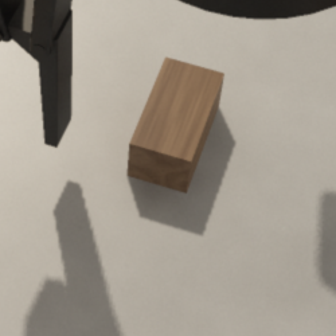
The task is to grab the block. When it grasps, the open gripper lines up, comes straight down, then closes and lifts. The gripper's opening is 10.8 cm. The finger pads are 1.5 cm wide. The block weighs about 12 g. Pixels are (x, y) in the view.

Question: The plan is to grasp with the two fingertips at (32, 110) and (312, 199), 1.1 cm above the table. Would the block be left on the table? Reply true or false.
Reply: false
